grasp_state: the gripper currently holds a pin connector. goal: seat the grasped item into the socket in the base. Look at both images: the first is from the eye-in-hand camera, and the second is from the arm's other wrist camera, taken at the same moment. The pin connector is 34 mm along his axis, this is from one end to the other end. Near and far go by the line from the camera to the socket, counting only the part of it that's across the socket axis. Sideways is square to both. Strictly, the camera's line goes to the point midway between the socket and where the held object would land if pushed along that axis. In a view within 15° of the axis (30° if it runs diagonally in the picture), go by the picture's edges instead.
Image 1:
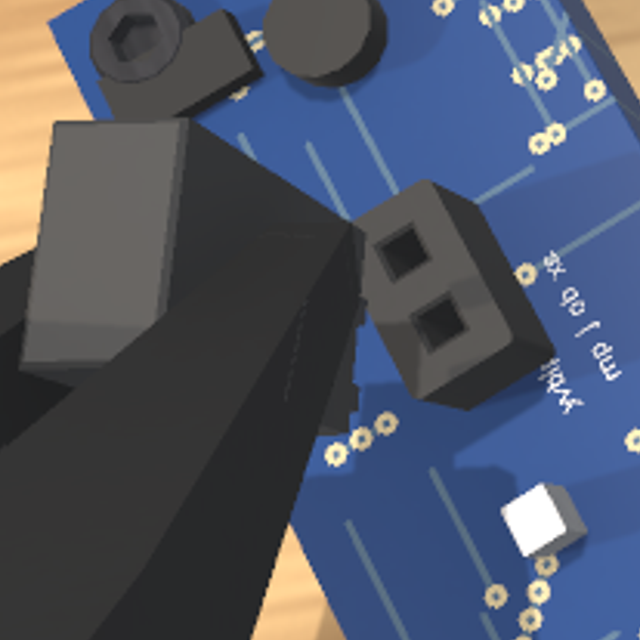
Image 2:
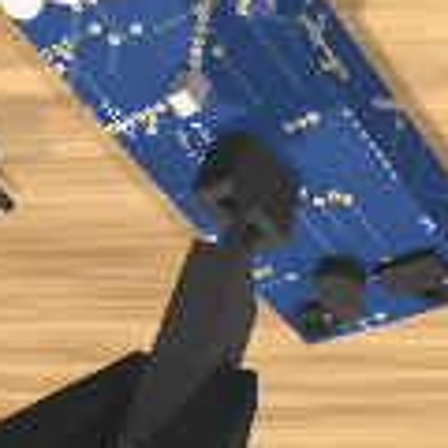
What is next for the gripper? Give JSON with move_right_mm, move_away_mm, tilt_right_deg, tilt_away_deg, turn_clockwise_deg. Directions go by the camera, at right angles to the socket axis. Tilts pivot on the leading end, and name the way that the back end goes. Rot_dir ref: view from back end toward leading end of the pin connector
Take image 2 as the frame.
{"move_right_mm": -0.9, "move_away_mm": 5.0, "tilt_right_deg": 3, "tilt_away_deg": -4, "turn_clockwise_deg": -30}
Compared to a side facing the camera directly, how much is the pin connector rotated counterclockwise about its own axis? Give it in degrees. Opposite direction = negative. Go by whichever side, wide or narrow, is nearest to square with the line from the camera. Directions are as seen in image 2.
20.3
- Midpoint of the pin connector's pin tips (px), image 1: (349, 356)
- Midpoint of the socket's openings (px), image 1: (421, 287)
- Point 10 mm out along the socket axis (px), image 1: (358, 264)
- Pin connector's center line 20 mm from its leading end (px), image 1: (223, 296)
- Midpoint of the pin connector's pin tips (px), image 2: (246, 220)
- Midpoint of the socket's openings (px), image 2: (239, 219)
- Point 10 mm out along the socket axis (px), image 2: (219, 281)
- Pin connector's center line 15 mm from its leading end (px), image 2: (209, 324)
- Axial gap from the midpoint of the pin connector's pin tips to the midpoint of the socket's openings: 4.2 mm
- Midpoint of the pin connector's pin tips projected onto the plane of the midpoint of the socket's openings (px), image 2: (254, 194)
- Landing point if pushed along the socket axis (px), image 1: (376, 363)
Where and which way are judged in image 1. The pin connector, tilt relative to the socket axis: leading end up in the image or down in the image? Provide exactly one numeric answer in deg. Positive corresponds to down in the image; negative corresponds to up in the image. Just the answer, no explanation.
3.7
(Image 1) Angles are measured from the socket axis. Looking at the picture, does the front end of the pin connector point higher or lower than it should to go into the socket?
lower
